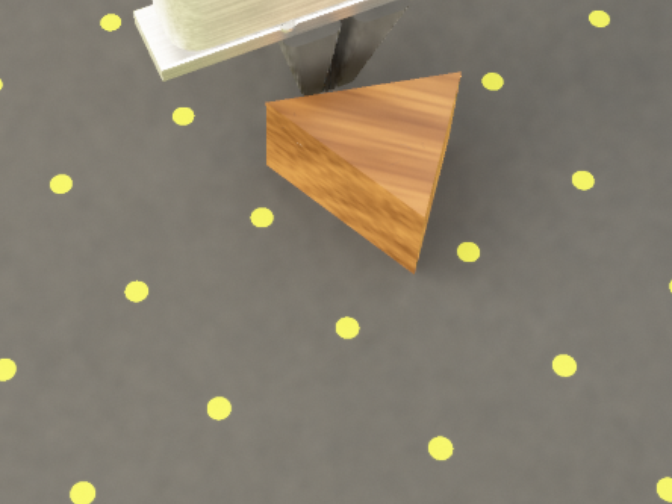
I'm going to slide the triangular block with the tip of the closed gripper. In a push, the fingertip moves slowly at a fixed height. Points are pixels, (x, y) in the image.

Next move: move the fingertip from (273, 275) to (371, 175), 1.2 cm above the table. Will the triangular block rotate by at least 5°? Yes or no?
No
